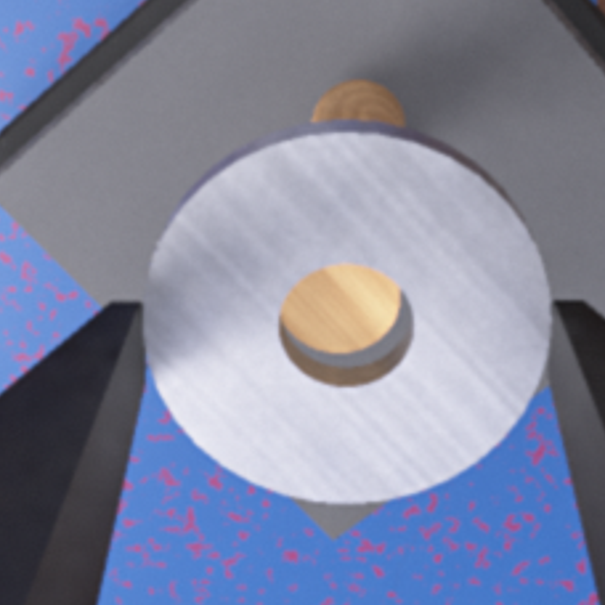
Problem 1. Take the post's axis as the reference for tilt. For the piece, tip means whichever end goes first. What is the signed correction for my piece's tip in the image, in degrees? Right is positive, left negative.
3°

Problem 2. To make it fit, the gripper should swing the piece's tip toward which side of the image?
Right

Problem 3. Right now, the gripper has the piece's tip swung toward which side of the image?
Left

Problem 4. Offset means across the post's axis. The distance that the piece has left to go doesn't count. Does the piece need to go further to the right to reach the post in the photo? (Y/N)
N

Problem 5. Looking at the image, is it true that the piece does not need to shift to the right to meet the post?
Yes
